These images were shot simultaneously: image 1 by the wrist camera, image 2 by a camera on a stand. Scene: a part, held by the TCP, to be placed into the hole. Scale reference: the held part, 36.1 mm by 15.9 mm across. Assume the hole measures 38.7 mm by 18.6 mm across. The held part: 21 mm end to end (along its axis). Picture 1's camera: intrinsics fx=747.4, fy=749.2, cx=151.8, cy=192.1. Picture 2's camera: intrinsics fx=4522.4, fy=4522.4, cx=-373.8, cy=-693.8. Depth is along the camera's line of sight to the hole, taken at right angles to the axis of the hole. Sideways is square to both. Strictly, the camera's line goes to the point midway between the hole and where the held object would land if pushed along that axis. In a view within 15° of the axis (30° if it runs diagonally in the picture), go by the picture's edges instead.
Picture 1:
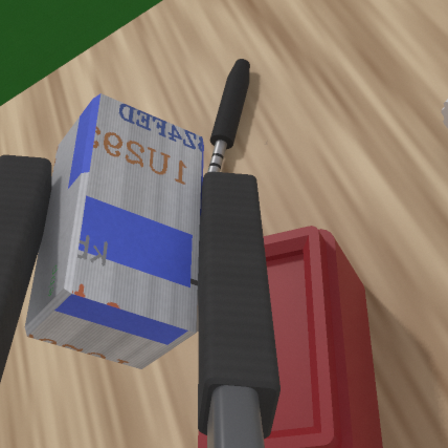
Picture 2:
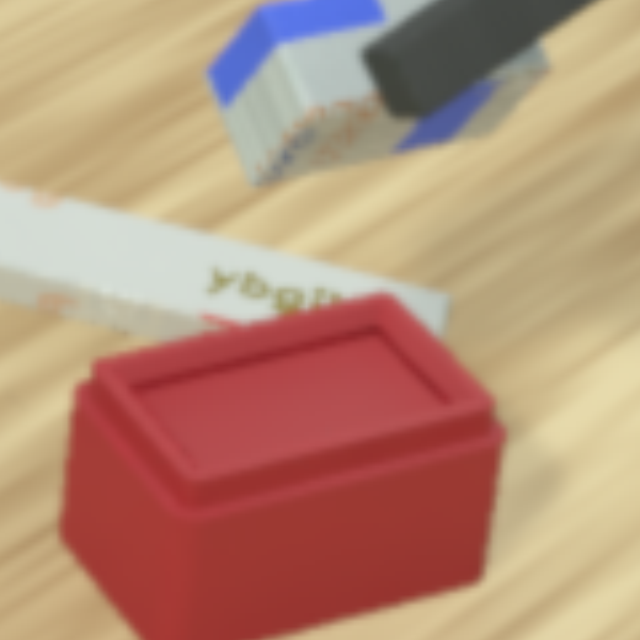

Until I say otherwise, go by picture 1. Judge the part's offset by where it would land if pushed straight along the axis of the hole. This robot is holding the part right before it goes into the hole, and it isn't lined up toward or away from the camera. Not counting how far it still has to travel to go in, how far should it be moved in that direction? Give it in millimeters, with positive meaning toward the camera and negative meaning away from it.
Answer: -4.4 mm

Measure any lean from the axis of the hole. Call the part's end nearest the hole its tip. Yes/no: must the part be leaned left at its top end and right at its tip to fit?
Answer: no

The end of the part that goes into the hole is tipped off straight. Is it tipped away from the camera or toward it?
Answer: toward
